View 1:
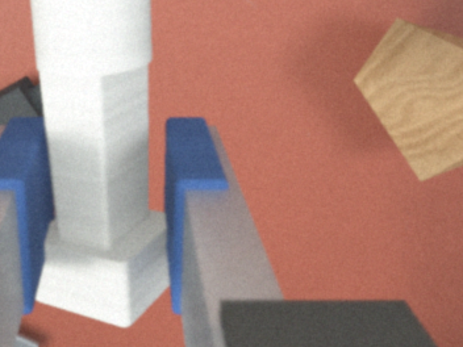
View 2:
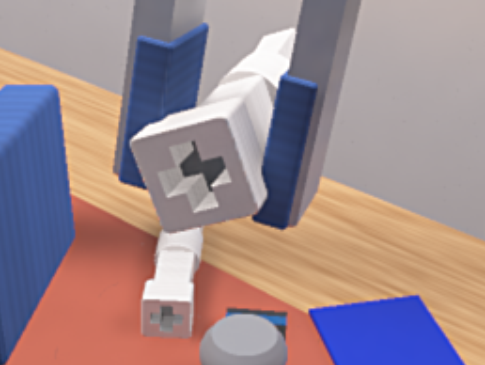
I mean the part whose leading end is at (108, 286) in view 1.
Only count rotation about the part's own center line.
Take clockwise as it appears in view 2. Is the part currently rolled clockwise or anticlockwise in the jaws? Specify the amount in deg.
Anticlockwise, 30 deg
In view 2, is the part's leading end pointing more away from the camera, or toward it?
Toward
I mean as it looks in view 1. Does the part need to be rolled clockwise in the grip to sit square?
No
